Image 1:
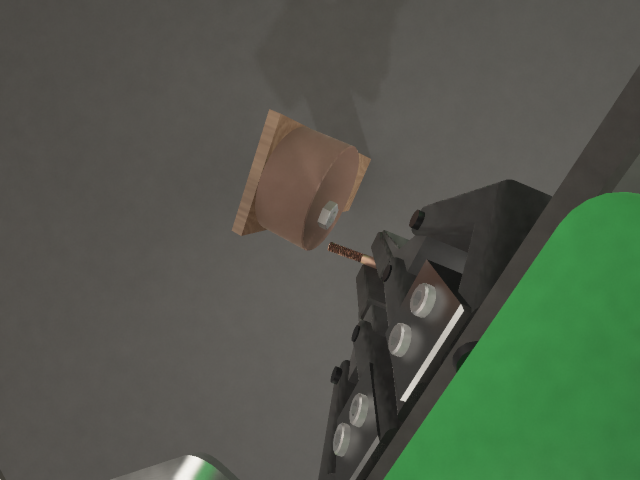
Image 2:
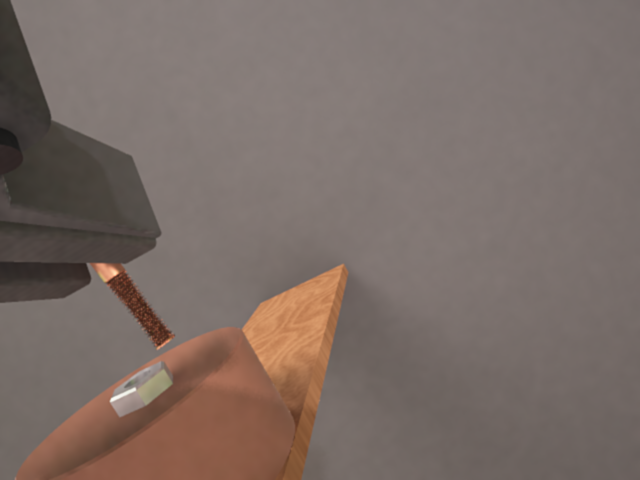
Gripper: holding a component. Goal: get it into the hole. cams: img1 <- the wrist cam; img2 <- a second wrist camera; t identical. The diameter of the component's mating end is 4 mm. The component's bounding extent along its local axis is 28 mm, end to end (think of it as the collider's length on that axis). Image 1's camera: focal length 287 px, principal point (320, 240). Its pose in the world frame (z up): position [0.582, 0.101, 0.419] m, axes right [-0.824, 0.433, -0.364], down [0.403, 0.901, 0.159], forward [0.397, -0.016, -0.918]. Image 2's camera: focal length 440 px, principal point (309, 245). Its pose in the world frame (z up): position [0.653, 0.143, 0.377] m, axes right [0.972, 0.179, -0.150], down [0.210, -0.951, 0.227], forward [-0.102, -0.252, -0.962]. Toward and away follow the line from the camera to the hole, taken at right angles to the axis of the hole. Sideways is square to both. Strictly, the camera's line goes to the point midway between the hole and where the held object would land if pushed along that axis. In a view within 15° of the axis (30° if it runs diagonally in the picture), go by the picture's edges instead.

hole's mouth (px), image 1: (332, 217)
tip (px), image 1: (329, 246)
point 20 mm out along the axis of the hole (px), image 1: (377, 239)
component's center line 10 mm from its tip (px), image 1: (352, 254)
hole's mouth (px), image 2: (137, 378)
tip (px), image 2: (166, 342)
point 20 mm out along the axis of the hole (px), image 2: (78, 285)
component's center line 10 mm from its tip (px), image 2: (130, 295)
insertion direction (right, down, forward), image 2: [0.47, 0.87, 0.13]
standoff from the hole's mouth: 4 mm
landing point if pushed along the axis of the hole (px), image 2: (178, 363)
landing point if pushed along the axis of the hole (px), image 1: (320, 241)

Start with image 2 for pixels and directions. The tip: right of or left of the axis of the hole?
right

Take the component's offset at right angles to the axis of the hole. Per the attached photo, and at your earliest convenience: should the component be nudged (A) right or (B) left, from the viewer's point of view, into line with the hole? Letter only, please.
B

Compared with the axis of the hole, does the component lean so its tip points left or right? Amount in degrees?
5° right

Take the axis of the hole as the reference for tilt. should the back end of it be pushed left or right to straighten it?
right

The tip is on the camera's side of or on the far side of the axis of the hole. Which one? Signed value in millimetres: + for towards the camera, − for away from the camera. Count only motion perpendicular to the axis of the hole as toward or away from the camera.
+8

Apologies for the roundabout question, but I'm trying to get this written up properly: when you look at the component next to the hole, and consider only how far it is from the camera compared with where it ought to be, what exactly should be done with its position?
Move it farther from the camera
